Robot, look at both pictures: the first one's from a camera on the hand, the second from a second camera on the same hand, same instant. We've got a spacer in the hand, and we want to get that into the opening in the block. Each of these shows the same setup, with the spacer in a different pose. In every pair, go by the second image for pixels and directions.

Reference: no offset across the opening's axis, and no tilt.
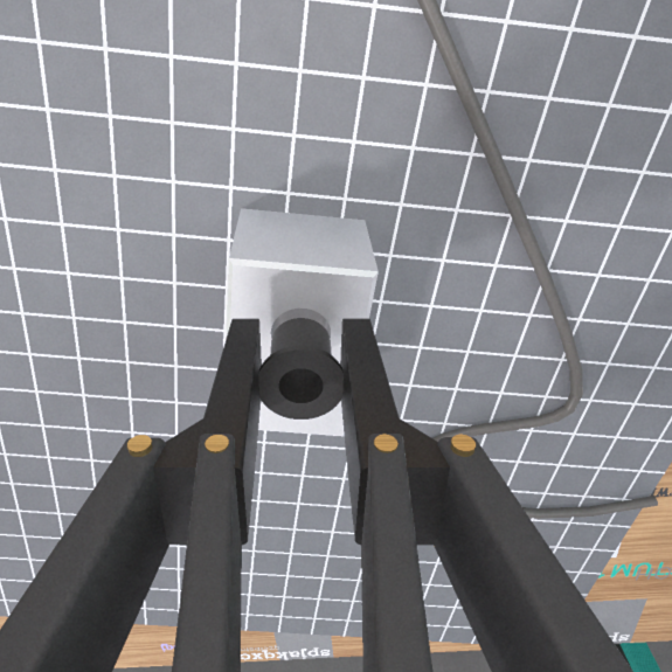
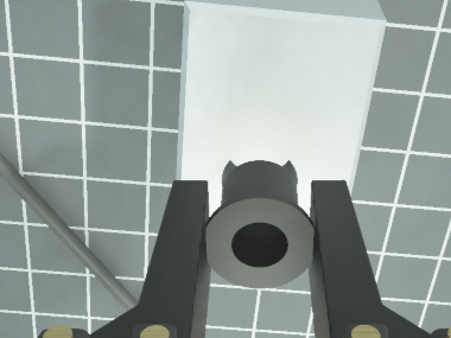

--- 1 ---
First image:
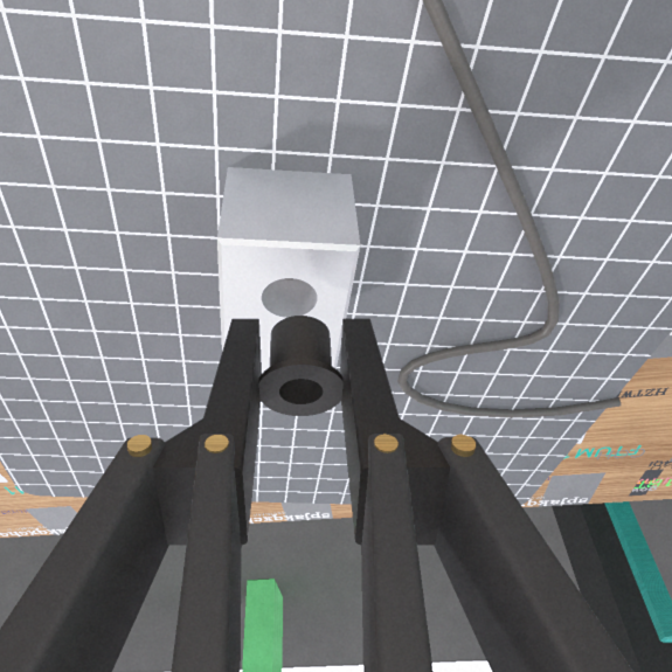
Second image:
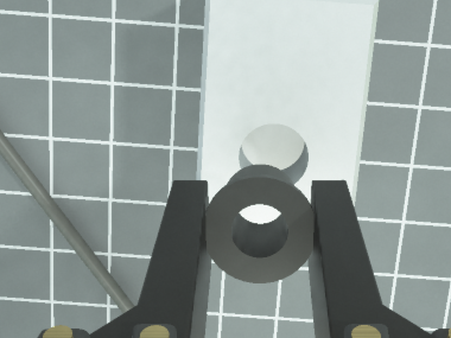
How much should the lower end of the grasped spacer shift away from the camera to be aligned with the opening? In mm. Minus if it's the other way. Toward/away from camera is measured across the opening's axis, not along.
-5

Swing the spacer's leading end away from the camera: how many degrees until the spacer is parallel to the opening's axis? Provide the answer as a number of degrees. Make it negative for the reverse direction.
0.0

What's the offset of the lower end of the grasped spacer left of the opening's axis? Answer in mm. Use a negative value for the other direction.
4

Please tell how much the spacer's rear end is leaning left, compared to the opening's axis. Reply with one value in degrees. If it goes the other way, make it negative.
0.1

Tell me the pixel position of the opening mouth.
(273, 157)

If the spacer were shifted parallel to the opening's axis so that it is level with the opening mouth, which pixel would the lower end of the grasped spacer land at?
(260, 174)

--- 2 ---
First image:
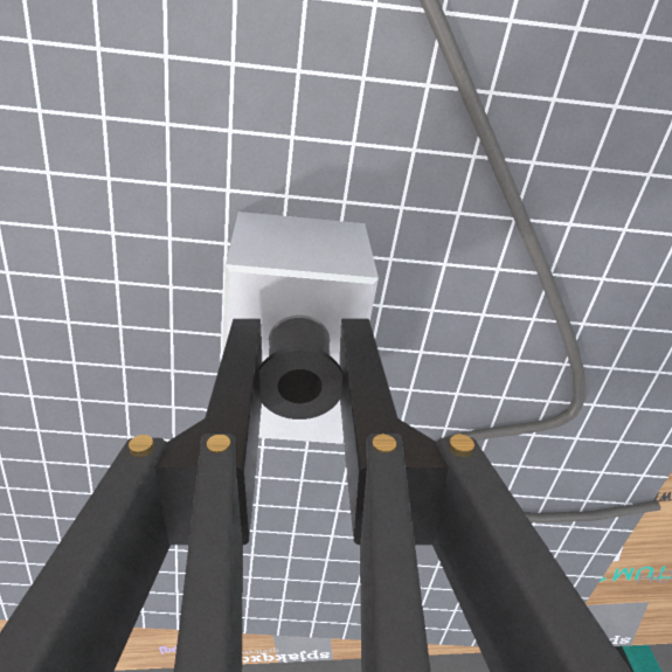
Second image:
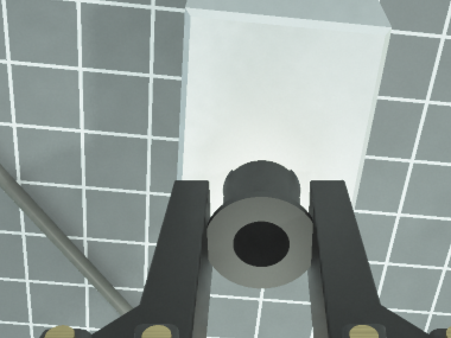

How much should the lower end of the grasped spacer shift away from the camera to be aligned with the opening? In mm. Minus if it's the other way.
0

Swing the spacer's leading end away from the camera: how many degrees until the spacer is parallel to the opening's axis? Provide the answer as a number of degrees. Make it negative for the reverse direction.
-0.3

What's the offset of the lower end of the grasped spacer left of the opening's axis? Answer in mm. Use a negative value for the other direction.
0

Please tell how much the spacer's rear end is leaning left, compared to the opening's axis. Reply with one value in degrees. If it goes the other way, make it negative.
0.5

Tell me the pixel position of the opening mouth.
(261, 191)

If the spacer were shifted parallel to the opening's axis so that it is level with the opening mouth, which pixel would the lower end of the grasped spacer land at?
(261, 191)
